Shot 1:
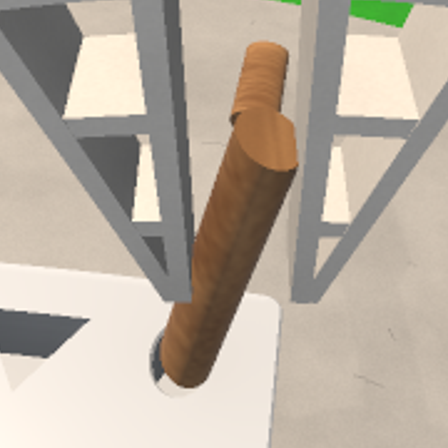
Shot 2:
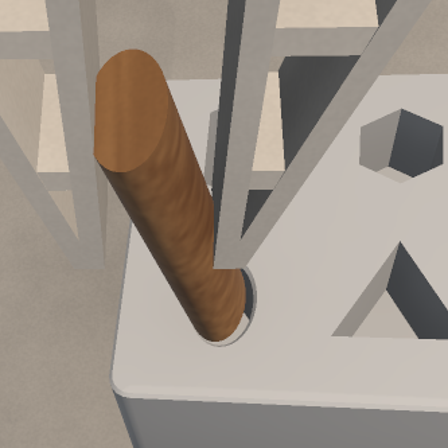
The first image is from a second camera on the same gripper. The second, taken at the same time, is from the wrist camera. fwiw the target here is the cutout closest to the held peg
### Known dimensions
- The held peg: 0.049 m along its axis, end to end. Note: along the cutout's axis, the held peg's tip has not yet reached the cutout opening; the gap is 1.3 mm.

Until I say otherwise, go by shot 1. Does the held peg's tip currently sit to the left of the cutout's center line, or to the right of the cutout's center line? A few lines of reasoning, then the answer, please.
Tip at (186, 353), cutout at (180, 357)
Gap along the axis ≈ 1.3 mm
Pushed straight in, it lands at (186, 357)
Its miss has a component of 5.9 px to the right
Scale that way ≈ 5.37 px/mm
Offset = 5.9 / 5.37 = 1.1 mm
So: right
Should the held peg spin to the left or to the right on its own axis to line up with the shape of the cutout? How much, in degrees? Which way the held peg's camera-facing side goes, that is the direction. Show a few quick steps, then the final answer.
Across its tip, its midline runs from (160, 349) to (213, 358)
Matched to the cutout, that would run from (160, 347) to (213, 360)
So it's rolled about 6° to the right
So: left, 6°
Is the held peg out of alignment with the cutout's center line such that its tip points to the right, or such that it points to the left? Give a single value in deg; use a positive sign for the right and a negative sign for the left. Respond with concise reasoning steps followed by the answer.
Tip at (186, 353)
30 mm back along its center line: (232, 233)
If it were straight, that would be at (197, 240)
The difference has a component of 33.9 px to the right
At about 6.49 px/mm, that's 33.9 / 6.49 = 5.2 mm
Its tail end leans asin(5.2 / 30) = 10° that way, so its tip points to the left
So: -10
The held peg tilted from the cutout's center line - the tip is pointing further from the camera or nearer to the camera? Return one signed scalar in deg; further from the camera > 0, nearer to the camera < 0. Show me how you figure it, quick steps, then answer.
If it were straight, the held peg would be seen about 36° from end-on
It's seen about 42° from end-on
Its tail end leans 42 - 36 = 6° further from the camera, so its tip points nearer to the camera
So: -6
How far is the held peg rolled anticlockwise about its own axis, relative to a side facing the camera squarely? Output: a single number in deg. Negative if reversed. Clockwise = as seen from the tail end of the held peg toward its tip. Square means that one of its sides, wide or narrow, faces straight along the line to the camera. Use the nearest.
14
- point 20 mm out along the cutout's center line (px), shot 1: (186, 287)
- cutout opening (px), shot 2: (222, 300)
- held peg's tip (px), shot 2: (216, 297)
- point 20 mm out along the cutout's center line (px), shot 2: (218, 228)
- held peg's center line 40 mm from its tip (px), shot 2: (148, 156)
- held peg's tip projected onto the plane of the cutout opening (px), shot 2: (216, 301)
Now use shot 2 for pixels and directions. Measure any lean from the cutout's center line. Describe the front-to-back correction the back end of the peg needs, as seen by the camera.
Leaning away from the camera
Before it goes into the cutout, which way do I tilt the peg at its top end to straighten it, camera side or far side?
Far side
